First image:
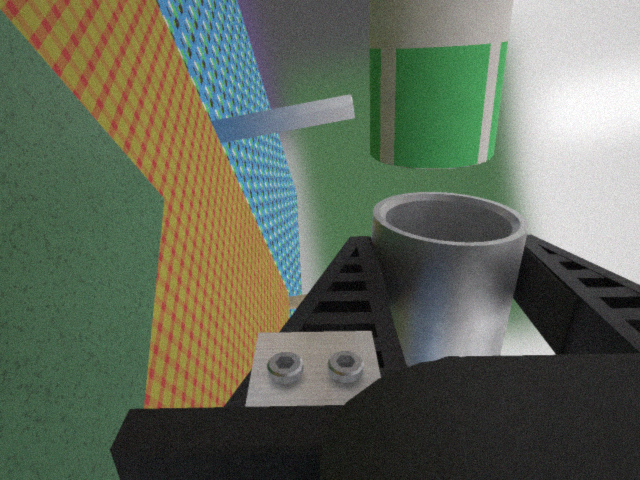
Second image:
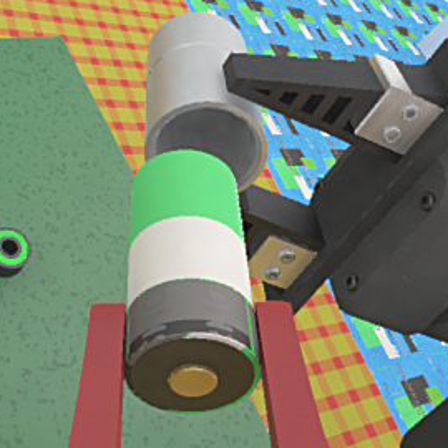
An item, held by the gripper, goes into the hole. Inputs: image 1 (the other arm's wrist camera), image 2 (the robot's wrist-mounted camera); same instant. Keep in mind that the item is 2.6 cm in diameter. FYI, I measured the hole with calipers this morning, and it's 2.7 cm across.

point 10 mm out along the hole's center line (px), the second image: (208, 177)
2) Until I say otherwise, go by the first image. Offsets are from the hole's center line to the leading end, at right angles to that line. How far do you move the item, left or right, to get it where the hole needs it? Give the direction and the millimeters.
5.3 mm right
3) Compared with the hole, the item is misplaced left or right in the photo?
Left
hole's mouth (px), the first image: (447, 214)
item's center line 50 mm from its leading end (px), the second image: (192, 377)
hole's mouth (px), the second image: (205, 153)
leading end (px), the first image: (429, 152)
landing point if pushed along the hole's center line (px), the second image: (182, 157)
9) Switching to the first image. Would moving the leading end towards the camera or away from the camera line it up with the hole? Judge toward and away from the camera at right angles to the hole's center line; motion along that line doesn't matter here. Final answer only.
towards
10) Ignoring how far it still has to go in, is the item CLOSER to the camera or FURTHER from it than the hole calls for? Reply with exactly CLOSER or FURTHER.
FURTHER
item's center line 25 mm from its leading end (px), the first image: (437, 24)
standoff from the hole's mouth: 12.6 mm
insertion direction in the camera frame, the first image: [0.00, 0.91, 0.41]
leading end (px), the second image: (183, 188)
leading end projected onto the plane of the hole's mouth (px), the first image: (423, 207)
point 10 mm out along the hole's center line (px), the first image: (453, 170)
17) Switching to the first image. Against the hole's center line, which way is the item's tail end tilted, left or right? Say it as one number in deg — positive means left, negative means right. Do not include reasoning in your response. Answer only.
3
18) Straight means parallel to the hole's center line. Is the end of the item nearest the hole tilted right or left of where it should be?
right
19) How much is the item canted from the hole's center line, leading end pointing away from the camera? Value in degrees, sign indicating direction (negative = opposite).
3
